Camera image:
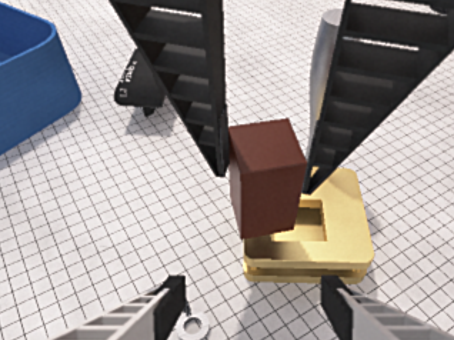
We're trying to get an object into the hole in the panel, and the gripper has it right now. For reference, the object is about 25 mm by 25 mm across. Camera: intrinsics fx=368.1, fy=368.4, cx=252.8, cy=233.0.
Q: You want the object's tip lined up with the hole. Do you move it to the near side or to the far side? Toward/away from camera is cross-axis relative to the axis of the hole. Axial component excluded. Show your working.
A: Bottom at (261, 213), hole at (297, 219)
Gap along the axis ≈ 11.1 mm
Pushed straight in, it lands at (260, 228)
Its miss has a component of 13.2 px to the near side
Scale that way ≈ 1.54 px/mm
Offset = 13.2 / 1.54 = 8.6 mm
Answer: far side
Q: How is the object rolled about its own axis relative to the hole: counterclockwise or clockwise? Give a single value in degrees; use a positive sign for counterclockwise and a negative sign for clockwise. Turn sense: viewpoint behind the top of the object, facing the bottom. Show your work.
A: Across its bottom, its midline runs from (236, 218) to (285, 209)
Matched to the hole, that would run from (235, 213) to (286, 214)
So it's rolled about 14° counterclockwise
Answer: 14
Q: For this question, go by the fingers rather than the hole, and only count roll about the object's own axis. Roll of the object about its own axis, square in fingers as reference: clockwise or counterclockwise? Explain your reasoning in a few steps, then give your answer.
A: Across its bottom, its midline runs from (236, 218) to (285, 209)
Square in the fingers, that would run from (236, 208) to (285, 219)
So it's rolled about 27° counterclockwise
Answer: counterclockwise
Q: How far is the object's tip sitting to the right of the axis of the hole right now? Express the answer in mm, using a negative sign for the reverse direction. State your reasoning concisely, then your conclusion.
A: Bottom at (261, 213), hole at (297, 219)
Gap along the axis ≈ 11.1 mm
Pushed straight in, it lands at (260, 228)
Its miss has a component of 36.0 px left
Scale that way ≈ 1.99 px/mm
Offset = 36.0 / 1.99 = 18.1 mm
Answer: -18.1
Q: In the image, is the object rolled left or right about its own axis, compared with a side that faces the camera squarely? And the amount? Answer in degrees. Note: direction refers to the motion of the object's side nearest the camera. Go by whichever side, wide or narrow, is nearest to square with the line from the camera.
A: right, 17°
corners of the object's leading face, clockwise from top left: (231, 198), (278, 190), (292, 230), (241, 239)
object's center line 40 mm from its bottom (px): (265, 153)
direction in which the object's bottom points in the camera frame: [-0.02, 0.53, 0.84]
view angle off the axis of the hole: 40°
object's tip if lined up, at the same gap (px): (300, 204)
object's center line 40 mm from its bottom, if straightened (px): (264, 147)
